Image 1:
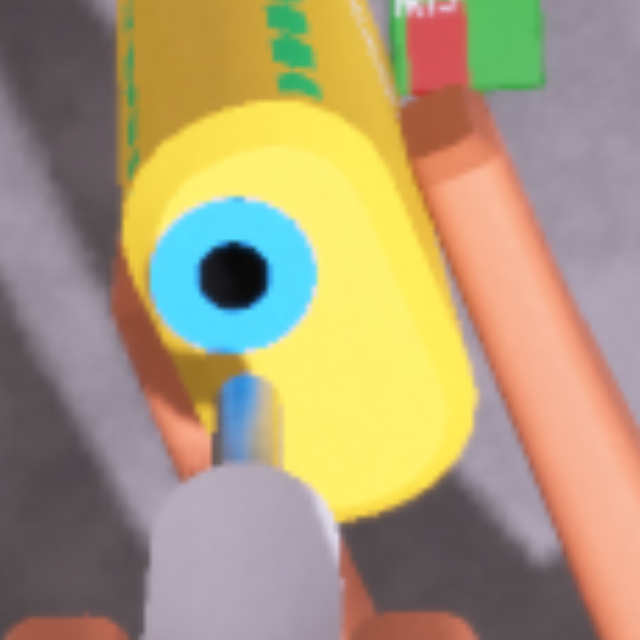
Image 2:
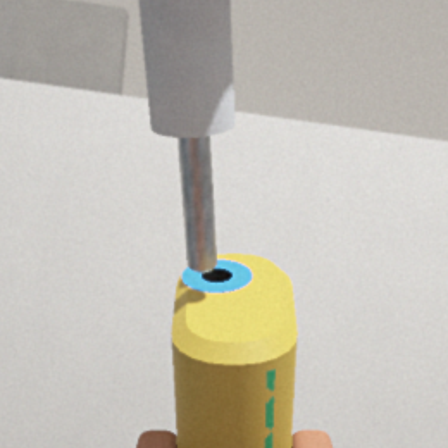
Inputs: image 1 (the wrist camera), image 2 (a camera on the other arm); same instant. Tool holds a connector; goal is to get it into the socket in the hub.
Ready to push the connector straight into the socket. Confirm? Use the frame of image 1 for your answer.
No. Tilt the connector's tail end 3° to the right and 2° away from the viewer, pivoting on its tip. Shift the connector 6.1 mm toward the viewer. Then slide it straight in.
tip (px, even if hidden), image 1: (248, 401)
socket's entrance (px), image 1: (233, 276)
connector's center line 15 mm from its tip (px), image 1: (245, 521)
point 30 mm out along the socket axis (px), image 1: (260, 532)
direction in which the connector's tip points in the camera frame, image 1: [0.01, -0.52, 0.86]
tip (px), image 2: (202, 268)
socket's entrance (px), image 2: (217, 275)
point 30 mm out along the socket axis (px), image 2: (213, 42)
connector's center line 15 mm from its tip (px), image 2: (194, 151)
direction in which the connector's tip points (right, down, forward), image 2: [0.04, 0.81, 0.58]
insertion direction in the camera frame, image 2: [0.00, 0.78, 0.62]
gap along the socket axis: 4.1 mm
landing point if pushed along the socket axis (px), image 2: (203, 296)
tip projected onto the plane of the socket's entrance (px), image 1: (245, 370)
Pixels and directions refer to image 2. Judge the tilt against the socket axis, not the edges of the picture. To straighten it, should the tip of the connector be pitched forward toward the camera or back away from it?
The tip should be pitched back away from the camera.
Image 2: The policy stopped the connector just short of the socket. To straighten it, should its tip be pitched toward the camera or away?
Its tip should be pitched away from the camera.
